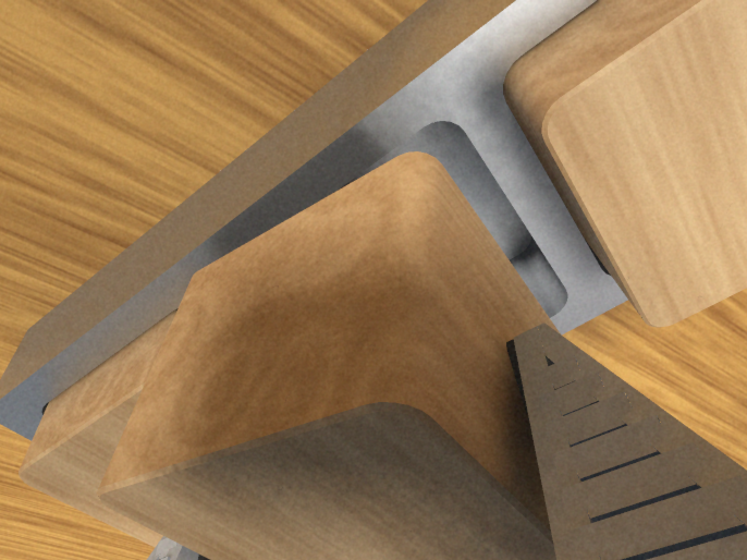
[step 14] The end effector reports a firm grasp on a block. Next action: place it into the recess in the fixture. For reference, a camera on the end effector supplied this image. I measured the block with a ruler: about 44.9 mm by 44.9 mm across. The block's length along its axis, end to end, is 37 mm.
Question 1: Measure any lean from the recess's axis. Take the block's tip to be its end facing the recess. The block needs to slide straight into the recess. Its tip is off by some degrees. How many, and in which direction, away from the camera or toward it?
6 degrees, toward the camera.
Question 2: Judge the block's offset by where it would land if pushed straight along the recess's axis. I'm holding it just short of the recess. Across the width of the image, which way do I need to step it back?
To the right.
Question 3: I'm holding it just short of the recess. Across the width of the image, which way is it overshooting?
To the left.
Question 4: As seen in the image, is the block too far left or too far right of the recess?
Too far left
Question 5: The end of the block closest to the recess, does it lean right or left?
It leans right.
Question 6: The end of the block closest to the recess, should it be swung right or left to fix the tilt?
It should be swung left.
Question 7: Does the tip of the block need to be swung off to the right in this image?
No.
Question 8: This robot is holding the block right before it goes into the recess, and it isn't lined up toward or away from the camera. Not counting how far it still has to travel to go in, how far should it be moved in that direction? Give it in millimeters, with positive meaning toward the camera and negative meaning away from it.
-5.2 mm
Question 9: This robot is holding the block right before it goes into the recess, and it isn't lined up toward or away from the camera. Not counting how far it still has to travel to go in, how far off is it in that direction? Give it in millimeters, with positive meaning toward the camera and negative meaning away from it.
+5.2 mm
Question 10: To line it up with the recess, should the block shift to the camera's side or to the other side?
the other side
